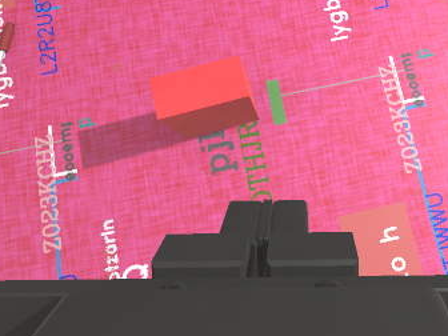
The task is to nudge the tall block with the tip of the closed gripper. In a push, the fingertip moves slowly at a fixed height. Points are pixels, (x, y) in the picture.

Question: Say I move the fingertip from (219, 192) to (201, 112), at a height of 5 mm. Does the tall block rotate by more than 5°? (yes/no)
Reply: yes
